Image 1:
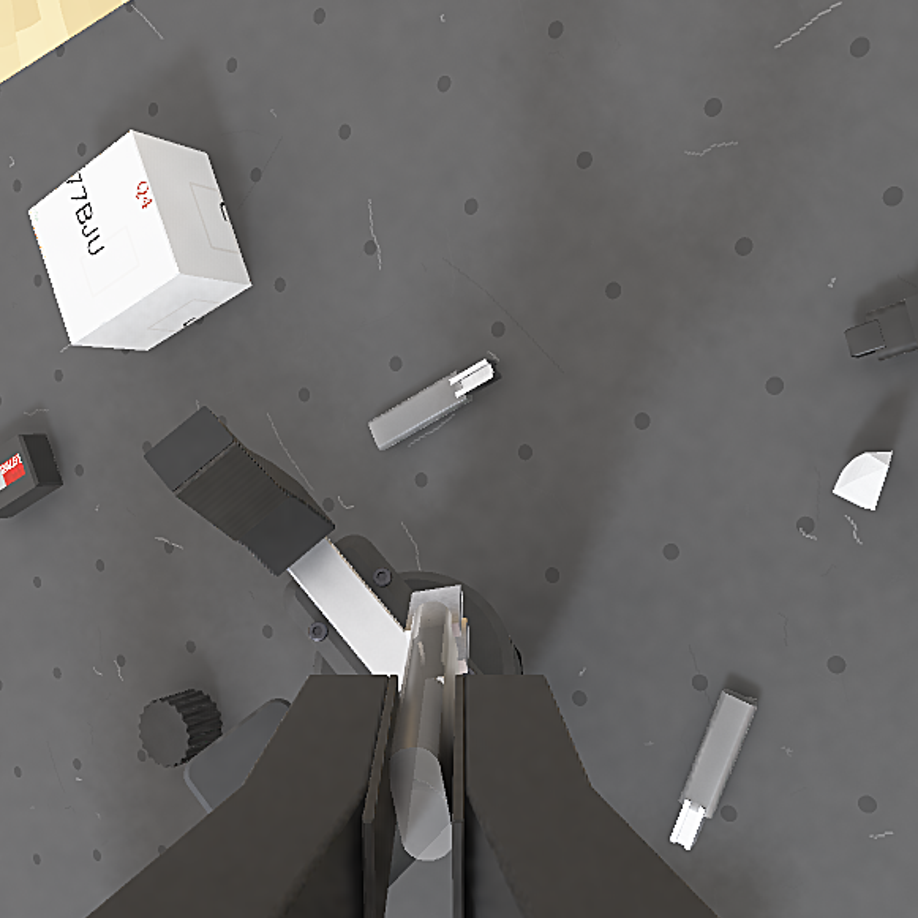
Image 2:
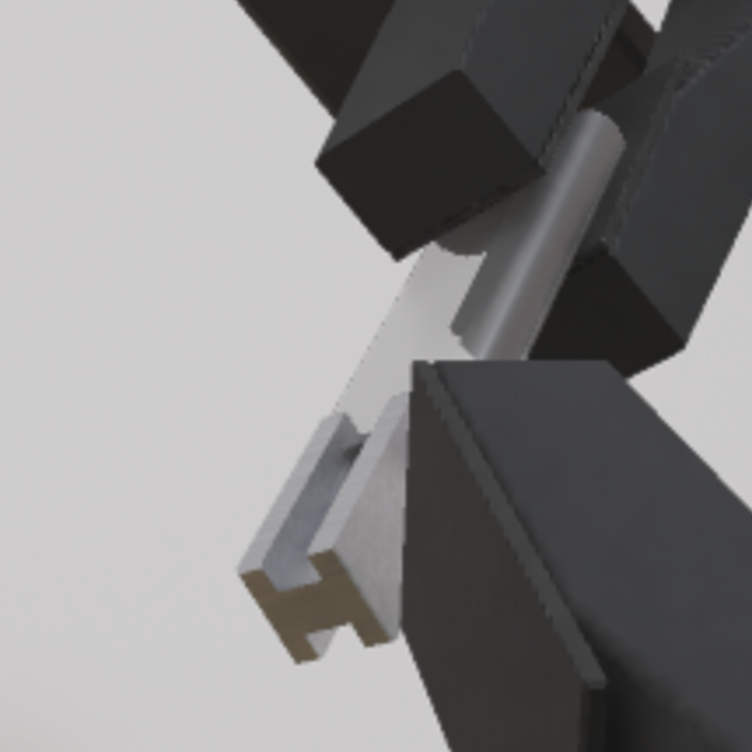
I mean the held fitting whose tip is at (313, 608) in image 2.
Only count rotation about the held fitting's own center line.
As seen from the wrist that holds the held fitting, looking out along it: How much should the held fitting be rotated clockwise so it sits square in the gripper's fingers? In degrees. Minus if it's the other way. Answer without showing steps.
10
